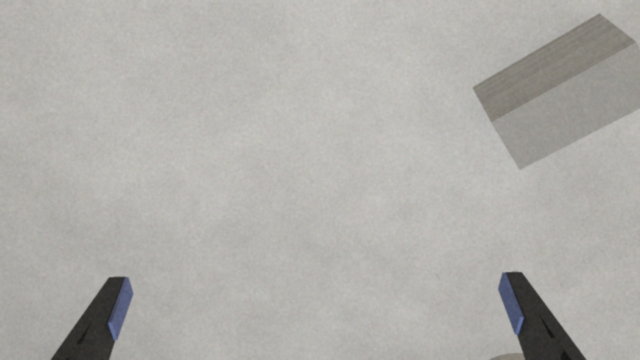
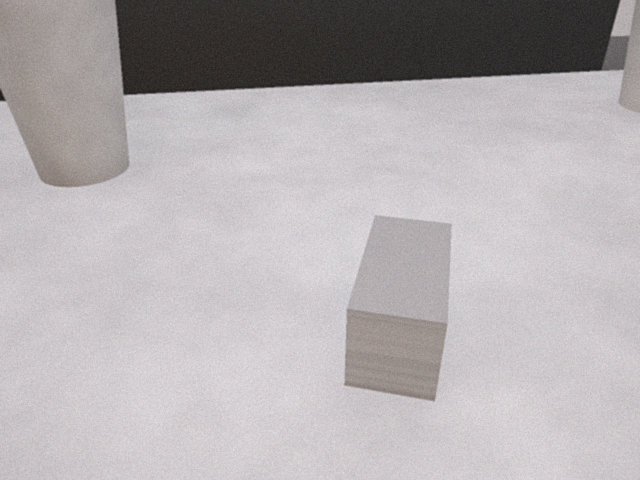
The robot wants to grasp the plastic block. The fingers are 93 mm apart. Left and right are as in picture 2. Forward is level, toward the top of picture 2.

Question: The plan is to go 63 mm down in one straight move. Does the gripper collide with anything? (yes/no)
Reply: no
